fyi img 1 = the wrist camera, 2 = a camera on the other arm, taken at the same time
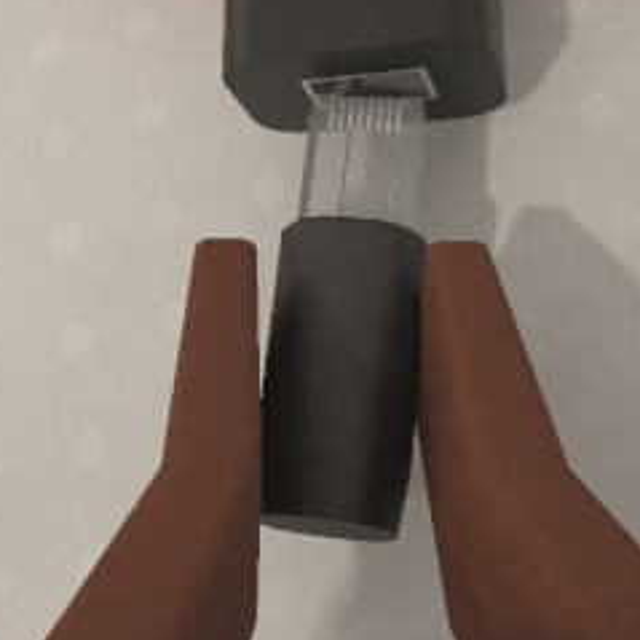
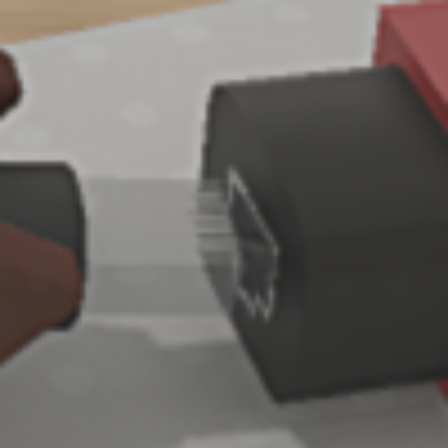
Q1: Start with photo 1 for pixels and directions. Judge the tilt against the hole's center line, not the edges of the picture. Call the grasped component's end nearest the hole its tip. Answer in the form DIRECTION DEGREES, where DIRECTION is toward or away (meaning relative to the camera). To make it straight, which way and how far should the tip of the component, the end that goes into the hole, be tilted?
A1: toward 3
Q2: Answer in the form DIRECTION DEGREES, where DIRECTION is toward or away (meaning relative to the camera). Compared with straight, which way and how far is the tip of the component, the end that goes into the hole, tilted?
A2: away 3
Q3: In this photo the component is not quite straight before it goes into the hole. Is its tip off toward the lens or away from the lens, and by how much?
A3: Away from the lens, 3°
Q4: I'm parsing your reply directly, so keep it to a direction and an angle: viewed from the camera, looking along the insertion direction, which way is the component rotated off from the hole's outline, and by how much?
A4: clockwise 7°
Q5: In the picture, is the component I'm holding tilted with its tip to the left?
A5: No
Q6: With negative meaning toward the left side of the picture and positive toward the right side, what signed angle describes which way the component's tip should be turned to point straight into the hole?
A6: -7°
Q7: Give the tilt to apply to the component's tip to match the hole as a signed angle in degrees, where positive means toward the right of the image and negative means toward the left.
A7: -7°
